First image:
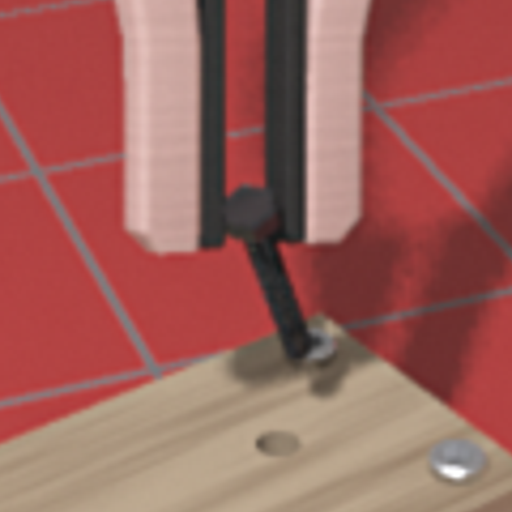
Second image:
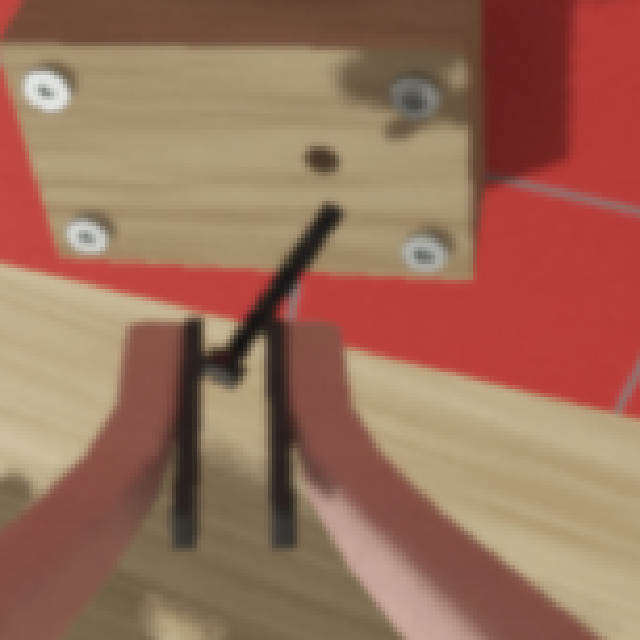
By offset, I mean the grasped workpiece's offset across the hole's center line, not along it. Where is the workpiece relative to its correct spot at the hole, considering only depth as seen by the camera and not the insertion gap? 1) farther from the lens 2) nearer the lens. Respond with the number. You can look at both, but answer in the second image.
2
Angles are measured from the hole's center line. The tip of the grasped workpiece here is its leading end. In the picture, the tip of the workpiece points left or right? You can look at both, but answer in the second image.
right
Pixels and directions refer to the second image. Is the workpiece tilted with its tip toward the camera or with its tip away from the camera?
It's tilted 18° with its tip toward the camera.
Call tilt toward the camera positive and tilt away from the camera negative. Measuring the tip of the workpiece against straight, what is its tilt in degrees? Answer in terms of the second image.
+18°
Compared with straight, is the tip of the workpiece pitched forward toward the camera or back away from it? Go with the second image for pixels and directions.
The tip is pitched forward toward the camera.
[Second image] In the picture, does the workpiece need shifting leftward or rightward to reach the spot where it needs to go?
It needs shifting leftward.
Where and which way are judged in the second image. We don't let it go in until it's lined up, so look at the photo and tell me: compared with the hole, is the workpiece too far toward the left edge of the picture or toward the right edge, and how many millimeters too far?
Toward the right edge, 3 mm
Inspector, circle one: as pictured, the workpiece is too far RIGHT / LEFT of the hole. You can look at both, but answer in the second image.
Right
